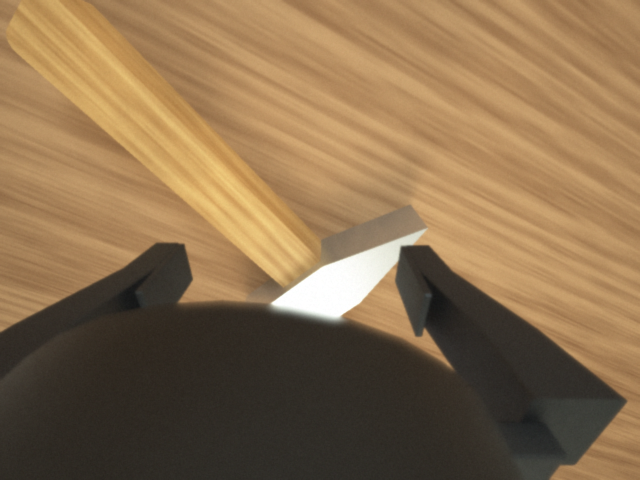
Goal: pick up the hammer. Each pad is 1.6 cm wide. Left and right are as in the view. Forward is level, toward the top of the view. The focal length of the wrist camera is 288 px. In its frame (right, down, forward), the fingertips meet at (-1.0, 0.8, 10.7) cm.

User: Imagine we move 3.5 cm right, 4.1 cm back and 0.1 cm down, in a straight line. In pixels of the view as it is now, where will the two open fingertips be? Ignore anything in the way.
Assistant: (288, 339) and (464, 341)

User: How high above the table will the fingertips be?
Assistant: 6.8 cm

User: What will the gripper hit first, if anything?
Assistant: Nothing

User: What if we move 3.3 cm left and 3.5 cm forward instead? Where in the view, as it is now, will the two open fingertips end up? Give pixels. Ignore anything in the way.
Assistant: (62, 168) and (306, 170)

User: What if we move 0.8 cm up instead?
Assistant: (179, 274) and (402, 276)

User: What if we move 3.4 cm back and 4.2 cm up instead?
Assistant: (155, 435) and (415, 437)

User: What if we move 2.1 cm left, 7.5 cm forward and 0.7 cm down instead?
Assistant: (62, 12) and (347, 14)

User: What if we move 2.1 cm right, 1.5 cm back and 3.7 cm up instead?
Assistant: (221, 376) and (495, 379)

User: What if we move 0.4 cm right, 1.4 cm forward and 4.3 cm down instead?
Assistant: (227, 188) and (388, 190)
